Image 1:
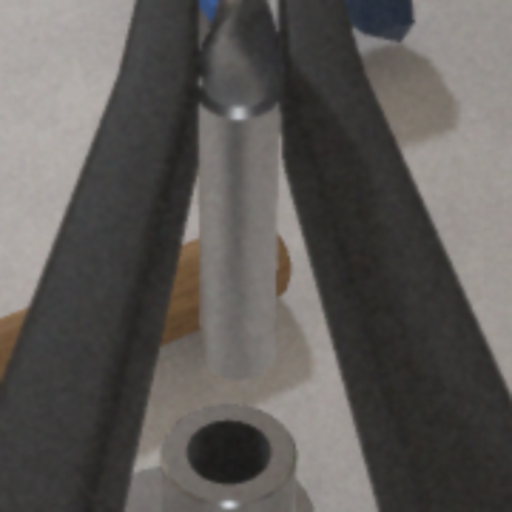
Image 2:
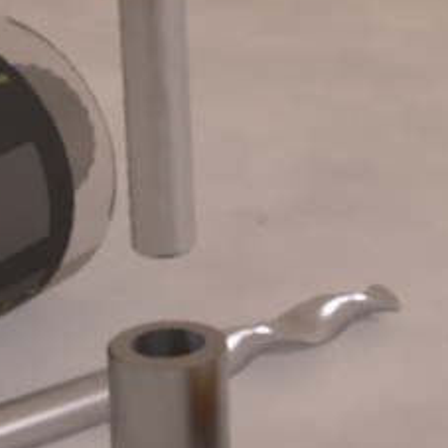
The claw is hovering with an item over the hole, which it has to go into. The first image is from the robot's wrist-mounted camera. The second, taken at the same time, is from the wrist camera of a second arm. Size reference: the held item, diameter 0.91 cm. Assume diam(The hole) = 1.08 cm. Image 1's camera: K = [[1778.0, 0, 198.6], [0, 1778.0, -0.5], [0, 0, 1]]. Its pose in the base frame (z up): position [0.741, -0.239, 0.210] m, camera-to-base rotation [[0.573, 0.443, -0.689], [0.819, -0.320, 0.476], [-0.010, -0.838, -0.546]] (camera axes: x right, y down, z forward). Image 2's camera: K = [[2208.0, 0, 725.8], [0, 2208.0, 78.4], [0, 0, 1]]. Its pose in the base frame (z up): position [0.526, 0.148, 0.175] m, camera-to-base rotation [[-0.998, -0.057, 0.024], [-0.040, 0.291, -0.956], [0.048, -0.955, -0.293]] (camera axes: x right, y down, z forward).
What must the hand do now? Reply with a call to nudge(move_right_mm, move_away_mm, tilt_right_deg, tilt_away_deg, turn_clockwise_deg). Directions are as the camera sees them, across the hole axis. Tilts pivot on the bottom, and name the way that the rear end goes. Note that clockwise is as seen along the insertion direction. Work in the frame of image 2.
nudge(0.1, 1.6, 1, -1, 0)
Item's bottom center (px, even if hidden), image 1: (237, 357)
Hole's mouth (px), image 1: (228, 451)
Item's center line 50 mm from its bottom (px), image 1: (239, 25)
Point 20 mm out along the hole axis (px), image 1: (228, 335)
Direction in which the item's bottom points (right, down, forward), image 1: [0.01, 0.82, 0.57]
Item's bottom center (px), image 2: (164, 250)
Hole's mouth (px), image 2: (167, 342)
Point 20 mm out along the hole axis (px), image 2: (164, 215)
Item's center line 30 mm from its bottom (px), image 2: (154, 48)
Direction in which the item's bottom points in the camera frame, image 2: [-0.02, 0.96, 0.28]
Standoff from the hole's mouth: 15.2 mm
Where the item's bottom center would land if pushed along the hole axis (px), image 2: (167, 347)
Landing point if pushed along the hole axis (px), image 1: (237, 444)
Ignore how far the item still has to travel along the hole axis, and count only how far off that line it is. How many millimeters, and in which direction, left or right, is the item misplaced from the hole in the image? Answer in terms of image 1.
1.1 mm, right
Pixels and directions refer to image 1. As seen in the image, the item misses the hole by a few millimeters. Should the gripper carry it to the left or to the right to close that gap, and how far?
To the left, 1.1 mm
